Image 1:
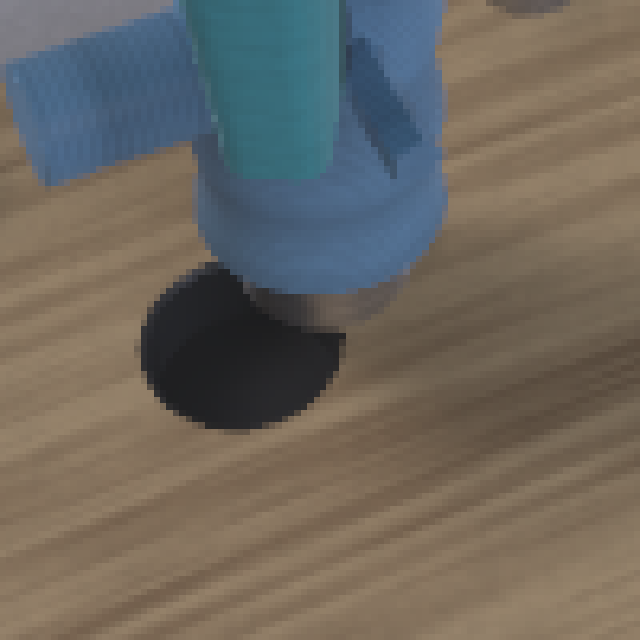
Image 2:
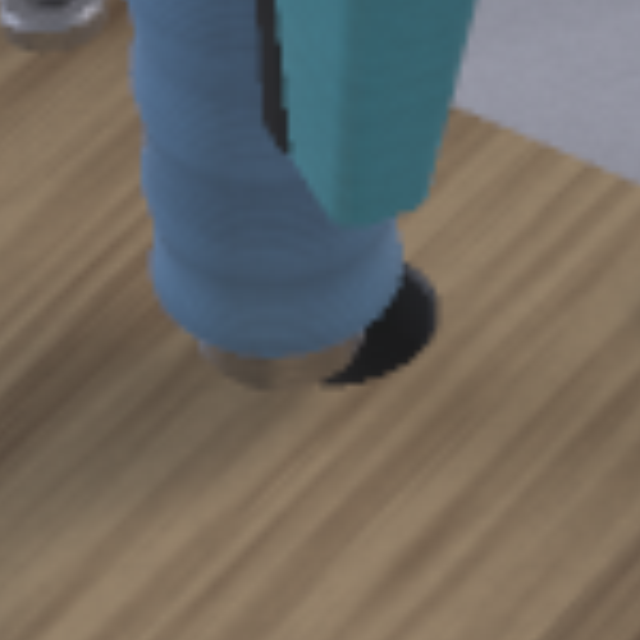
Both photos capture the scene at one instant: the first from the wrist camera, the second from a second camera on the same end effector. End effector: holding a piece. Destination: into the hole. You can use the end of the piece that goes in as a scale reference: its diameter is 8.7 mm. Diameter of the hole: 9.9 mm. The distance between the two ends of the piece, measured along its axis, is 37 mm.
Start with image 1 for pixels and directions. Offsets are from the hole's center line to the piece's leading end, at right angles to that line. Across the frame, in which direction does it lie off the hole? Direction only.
right
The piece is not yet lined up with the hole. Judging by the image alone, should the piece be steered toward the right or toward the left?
Toward the left
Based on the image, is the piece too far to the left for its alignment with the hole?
No
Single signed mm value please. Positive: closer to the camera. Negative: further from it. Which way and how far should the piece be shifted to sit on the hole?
1.8
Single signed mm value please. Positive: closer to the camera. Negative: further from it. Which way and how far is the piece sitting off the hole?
-1.8
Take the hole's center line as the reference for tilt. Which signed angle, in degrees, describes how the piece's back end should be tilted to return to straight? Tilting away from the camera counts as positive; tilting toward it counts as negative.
-7°
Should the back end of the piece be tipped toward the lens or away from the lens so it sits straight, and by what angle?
Toward the lens, 7°
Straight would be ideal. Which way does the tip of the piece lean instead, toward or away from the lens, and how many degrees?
Toward the lens, 7°
